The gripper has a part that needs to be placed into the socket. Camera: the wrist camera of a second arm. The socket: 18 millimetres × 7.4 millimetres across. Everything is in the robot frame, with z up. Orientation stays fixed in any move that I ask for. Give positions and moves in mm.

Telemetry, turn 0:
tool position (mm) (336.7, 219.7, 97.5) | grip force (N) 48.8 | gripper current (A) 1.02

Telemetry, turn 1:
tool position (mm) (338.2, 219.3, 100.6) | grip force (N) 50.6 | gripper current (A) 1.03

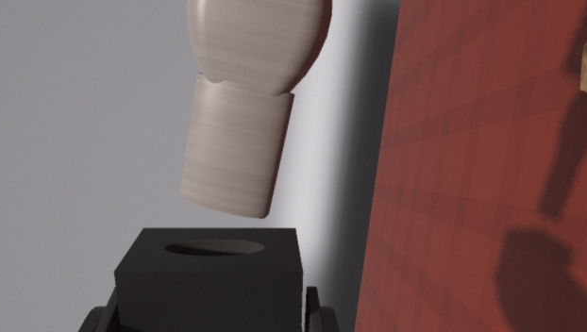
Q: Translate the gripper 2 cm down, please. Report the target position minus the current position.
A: (0.0, 0.0, -20.0)
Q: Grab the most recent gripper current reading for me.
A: 1.03 A
